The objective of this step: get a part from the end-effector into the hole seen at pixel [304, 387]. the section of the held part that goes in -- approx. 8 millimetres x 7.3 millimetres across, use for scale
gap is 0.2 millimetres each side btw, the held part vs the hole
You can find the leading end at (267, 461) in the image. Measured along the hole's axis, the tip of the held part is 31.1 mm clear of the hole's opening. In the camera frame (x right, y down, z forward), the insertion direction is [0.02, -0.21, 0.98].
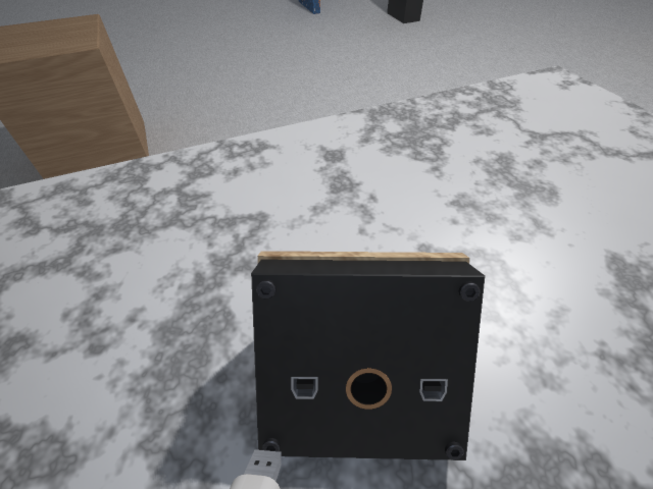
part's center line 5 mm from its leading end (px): (263, 473)
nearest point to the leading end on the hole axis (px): (297, 451)
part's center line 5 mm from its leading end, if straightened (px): (264, 476)
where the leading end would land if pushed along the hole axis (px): (281, 396)
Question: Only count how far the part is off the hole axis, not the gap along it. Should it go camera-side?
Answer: Yes.
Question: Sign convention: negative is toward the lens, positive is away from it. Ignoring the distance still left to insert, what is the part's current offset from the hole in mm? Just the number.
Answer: 5.1
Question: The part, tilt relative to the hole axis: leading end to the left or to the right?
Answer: right
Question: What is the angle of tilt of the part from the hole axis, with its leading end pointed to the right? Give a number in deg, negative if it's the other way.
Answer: 6
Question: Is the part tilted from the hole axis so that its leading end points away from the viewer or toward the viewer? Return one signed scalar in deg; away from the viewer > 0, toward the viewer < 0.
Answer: 7
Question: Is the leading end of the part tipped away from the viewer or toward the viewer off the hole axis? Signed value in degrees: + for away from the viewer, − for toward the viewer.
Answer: 7
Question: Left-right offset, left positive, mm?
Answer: 8.1 mm
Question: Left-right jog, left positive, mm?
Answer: -8.1 mm
